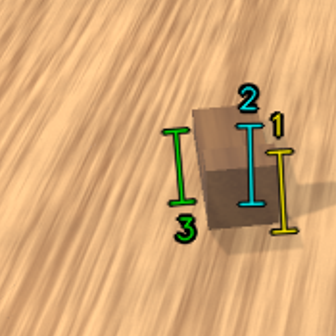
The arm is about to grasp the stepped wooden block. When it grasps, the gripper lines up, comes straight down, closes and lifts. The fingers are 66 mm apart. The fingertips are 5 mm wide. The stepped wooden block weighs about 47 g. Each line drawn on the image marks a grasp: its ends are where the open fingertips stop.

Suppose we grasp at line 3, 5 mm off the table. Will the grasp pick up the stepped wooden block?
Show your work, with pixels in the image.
Open fingertips: [175, 131] and [182, 202]
Way in: clear.
Between the pads: nothing. They close 8 mm to the side of it.
Answer: No.
